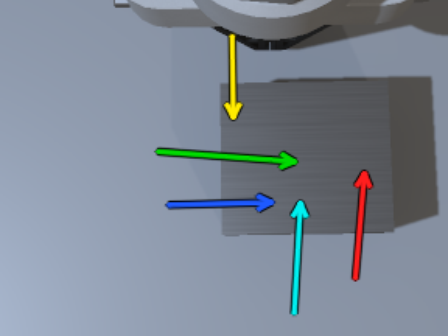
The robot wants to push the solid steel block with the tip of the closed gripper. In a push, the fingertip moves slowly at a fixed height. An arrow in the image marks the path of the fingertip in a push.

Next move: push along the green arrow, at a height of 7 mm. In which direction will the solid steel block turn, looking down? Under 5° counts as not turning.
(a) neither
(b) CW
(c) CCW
a
